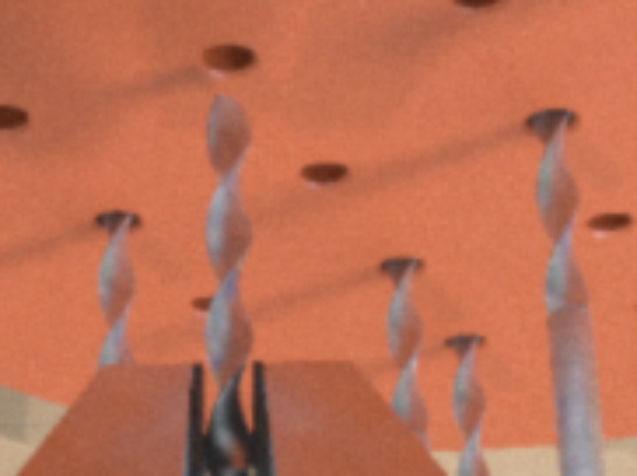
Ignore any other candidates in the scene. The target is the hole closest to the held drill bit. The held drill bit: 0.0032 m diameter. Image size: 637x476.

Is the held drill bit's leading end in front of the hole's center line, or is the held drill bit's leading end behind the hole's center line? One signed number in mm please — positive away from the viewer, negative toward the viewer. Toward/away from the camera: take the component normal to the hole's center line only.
1
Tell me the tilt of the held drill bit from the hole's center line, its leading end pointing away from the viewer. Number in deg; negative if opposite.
5
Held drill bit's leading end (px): (229, 106)
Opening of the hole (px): (228, 61)
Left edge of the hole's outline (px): (201, 62)
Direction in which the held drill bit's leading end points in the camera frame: [0.00, -0.89, 0.45]
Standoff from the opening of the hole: 3 mm
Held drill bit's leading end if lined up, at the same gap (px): (228, 101)
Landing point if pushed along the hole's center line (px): (228, 66)
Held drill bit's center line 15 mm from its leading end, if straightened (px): (232, 305)
